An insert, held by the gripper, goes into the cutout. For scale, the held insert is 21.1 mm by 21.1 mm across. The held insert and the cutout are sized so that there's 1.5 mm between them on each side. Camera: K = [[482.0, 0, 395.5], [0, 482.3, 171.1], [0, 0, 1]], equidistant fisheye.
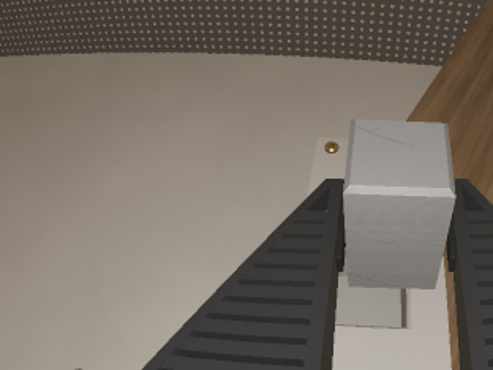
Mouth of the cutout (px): [362, 284]
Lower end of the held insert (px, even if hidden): [391, 255]
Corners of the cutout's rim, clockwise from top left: [321, 245], [406, 250], [407, 325], [313, 320]
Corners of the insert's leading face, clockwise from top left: [357, 224], [427, 227], [429, 287], [353, 285]
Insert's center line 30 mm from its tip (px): [398, 174]
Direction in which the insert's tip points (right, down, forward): [-0.05, 0.69, 0.72]
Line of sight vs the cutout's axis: 31 degrees
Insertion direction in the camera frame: [-0.09, 0.70, 0.71]
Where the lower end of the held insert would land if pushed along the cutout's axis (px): [388, 275]
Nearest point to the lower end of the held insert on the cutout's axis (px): [363, 263]
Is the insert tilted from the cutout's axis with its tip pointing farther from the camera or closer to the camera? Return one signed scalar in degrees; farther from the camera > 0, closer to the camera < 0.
+1
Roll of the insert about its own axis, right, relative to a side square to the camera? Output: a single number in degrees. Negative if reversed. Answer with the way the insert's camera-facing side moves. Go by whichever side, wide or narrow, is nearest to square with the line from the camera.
+3
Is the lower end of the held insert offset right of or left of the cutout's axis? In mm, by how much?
Right, 6.9 mm
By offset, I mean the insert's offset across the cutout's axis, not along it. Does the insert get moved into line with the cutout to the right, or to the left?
left
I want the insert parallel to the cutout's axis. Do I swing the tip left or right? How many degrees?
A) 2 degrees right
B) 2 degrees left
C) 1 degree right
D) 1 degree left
B
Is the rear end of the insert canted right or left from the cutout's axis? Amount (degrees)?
Left, 2 degrees
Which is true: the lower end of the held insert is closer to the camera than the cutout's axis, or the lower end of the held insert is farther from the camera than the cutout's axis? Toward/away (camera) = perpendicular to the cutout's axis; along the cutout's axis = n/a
Farther
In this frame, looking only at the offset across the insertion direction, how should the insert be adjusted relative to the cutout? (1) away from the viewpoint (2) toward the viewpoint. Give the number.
2
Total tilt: 3 degrees
